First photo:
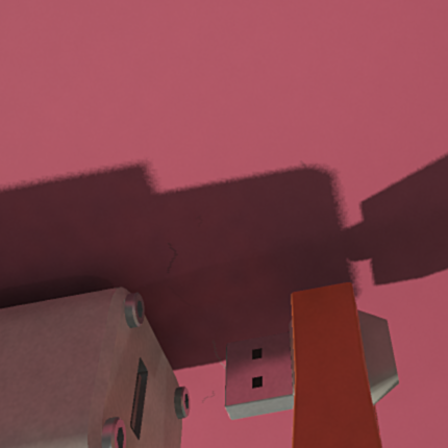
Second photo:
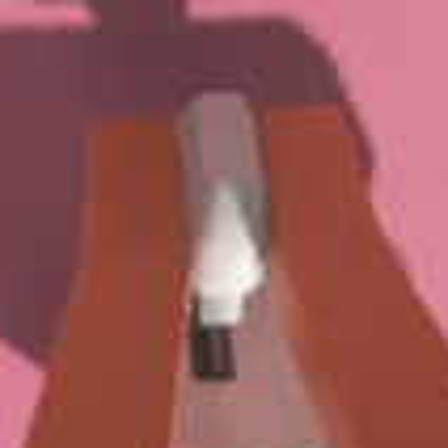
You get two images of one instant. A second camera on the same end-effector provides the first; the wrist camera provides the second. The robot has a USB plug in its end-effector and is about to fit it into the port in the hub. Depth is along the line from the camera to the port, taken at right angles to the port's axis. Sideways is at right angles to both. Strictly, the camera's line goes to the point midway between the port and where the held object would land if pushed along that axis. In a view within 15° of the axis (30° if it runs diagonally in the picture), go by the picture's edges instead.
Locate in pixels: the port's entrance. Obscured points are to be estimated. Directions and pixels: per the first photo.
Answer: x=139, y=397

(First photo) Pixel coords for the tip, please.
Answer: x=228, y=380

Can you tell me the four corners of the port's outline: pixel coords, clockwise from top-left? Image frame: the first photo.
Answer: x=139, y=355, x=148, y=371, x=139, y=441, x=129, y=426

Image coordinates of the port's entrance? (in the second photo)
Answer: x=209, y=337

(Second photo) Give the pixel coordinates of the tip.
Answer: x=213, y=278

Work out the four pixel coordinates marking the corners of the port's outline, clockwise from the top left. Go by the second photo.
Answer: x=183, y=294, x=225, y=291, x=236, y=380, x=193, y=384

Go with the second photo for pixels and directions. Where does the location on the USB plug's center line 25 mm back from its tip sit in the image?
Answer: x=223, y=163

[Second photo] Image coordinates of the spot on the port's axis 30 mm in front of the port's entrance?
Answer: x=219, y=219

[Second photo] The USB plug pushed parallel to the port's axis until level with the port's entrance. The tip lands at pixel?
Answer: x=208, y=336

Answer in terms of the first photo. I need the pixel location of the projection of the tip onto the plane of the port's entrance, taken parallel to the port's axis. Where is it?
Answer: x=139, y=396

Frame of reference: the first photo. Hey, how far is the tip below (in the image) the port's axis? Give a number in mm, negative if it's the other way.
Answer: -0.1

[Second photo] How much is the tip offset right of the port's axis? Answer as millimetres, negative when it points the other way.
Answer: -0.1
